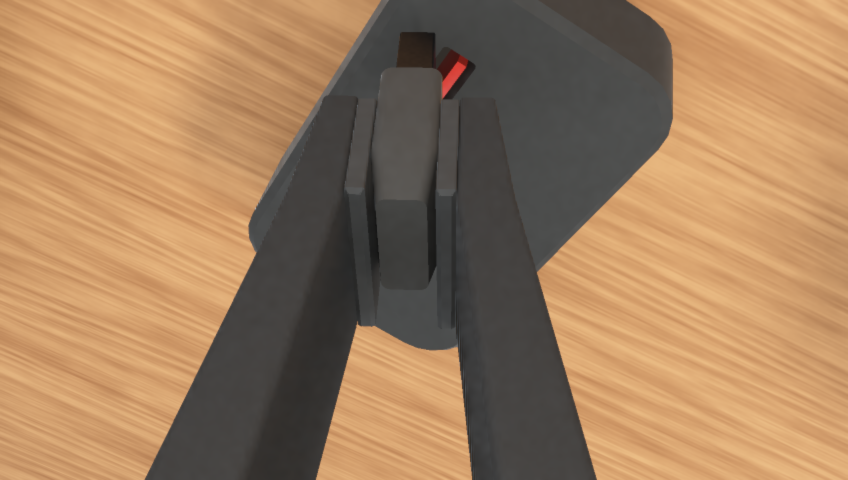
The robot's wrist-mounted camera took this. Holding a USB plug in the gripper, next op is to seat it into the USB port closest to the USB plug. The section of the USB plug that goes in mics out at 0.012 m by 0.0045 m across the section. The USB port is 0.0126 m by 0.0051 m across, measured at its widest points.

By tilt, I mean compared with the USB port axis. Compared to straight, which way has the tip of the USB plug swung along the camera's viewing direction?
Toward the camera

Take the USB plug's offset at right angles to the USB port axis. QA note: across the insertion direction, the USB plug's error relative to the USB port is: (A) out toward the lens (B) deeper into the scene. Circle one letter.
A

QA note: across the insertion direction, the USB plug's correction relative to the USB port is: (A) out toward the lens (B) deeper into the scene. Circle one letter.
B

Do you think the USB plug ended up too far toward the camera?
Yes

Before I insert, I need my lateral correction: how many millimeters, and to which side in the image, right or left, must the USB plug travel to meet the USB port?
3.1 mm, right

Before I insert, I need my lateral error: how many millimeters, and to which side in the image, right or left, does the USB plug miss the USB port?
3.1 mm, left

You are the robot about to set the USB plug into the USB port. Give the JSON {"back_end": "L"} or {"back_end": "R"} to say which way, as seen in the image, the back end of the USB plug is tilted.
{"back_end": "R"}

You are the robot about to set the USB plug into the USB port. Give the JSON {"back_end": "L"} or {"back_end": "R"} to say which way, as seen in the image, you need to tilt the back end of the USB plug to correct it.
{"back_end": "L"}

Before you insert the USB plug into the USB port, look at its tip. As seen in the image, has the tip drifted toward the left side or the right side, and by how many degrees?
The left side, 9 degrees

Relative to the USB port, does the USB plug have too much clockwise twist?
No.
